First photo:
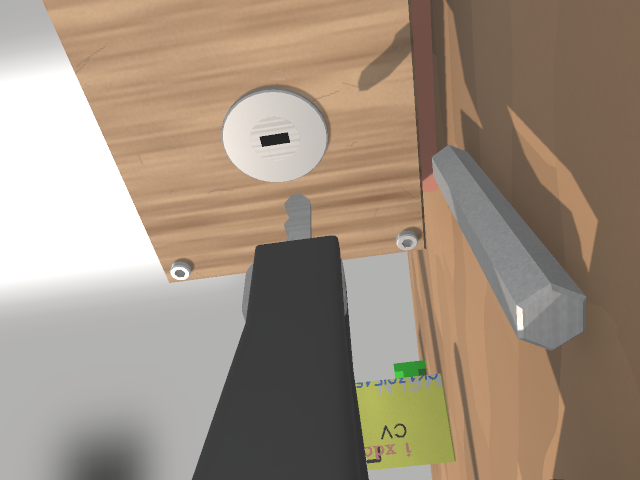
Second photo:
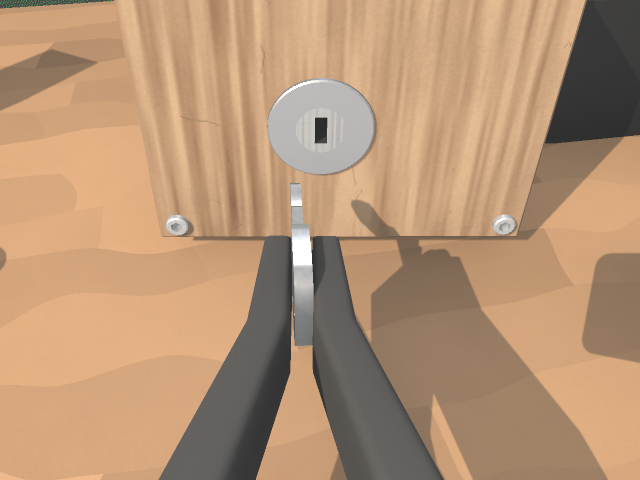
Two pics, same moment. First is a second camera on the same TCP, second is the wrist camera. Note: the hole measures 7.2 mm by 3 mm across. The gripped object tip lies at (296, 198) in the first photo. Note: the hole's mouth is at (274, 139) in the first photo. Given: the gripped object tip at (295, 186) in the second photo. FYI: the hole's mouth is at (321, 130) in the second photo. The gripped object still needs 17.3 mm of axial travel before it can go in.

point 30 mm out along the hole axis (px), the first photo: (269, 213)
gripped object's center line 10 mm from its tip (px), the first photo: (296, 223)
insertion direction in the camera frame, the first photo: [-0.01, -0.64, 0.77]
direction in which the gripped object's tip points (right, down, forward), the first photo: [-0.01, -0.61, 0.80]
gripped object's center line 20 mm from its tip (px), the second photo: (298, 243)
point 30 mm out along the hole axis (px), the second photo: (324, 203)
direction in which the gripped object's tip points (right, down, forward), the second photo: [-0.06, -0.65, 0.76]
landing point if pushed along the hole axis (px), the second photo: (295, 146)
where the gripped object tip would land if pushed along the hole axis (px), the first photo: (297, 157)
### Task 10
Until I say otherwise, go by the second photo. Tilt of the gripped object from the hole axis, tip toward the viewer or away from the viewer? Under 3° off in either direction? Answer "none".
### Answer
none
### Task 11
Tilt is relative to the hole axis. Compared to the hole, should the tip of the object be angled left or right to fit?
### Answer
Right.
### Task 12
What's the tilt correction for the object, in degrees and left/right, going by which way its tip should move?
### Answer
3° right
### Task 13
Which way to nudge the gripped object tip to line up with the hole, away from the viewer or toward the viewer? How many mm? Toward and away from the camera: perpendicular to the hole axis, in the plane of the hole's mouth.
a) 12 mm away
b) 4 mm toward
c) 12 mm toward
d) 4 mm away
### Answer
b
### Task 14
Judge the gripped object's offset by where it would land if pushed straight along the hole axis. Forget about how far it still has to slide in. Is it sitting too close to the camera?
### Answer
No
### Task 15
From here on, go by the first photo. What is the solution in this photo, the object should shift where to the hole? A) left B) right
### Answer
A
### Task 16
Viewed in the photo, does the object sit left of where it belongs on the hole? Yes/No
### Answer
No
